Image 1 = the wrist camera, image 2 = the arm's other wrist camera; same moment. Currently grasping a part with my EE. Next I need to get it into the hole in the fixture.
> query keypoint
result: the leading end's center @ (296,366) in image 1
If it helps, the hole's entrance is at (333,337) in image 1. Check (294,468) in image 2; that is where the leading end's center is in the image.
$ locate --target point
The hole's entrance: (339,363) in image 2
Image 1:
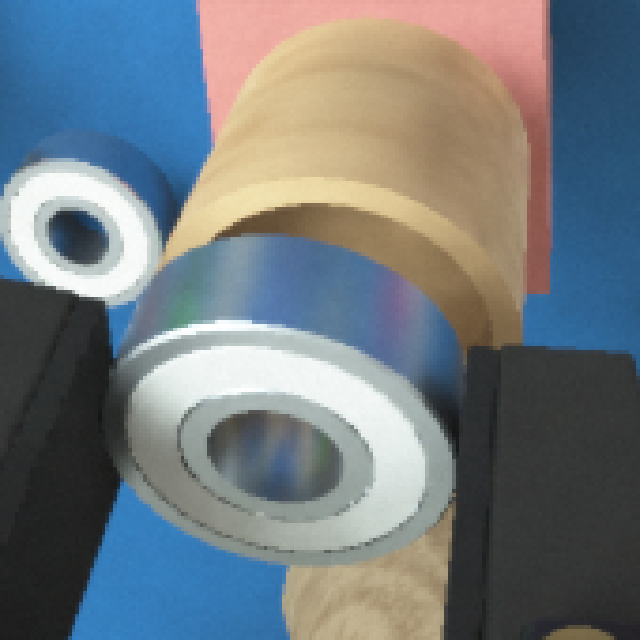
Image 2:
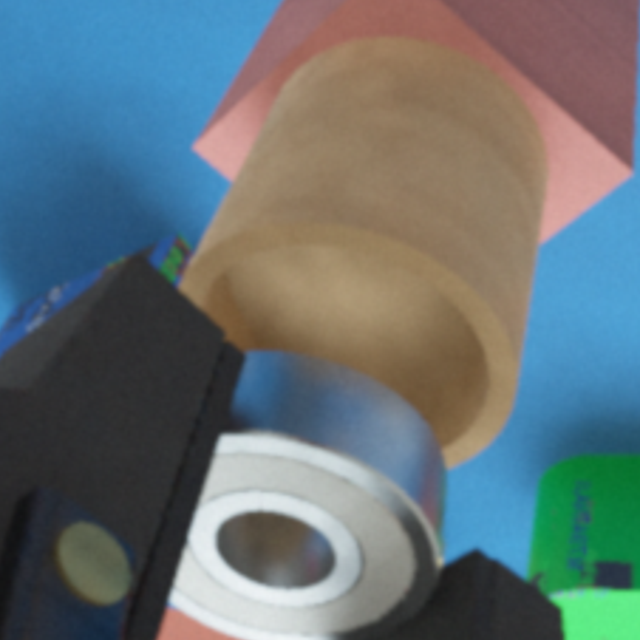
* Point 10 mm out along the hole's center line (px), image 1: (315,415)
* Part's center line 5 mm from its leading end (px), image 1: (285,413)
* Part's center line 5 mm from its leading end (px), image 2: (284,511)
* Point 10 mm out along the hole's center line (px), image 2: (312,447)
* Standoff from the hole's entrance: 9 mm
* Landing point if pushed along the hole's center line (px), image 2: (320,391)
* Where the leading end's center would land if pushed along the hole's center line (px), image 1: (315,295)
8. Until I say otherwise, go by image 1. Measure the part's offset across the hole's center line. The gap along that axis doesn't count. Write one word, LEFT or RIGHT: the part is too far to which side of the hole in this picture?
LEFT
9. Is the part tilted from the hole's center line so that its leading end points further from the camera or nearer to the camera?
Nearer
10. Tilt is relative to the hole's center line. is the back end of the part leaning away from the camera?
yes
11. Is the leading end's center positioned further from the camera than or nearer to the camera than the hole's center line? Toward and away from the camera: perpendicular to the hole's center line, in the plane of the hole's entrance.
Nearer
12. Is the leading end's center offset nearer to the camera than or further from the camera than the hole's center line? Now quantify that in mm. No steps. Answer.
4 mm nearer
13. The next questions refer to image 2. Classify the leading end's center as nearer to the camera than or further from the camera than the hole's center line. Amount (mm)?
4 mm further
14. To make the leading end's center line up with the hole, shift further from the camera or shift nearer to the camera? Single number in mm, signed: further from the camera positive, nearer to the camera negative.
-4
